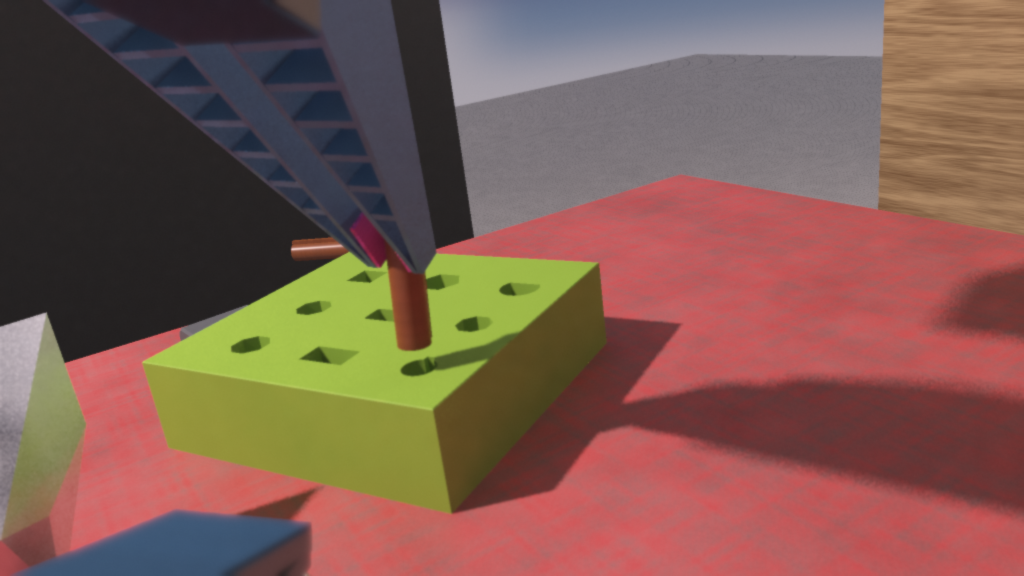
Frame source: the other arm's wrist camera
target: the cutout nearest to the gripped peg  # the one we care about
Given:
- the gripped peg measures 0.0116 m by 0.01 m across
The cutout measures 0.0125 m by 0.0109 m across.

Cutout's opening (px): (418, 367)
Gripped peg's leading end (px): (414, 344)
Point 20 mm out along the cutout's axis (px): (407, 304)
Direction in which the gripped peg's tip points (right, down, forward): [0.07, 0.95, 0.31]
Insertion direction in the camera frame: [0.12, 0.93, 0.35]
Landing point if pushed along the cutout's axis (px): (418, 367)
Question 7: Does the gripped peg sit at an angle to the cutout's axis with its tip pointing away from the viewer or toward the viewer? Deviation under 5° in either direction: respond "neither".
neither
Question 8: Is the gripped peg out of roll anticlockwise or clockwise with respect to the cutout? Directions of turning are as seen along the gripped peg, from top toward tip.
Clockwise
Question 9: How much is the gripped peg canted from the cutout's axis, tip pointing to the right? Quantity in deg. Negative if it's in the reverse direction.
-3
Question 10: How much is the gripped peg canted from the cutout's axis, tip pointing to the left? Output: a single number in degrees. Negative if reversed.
3
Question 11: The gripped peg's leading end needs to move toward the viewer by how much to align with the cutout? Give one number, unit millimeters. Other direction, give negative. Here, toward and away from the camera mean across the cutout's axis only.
0
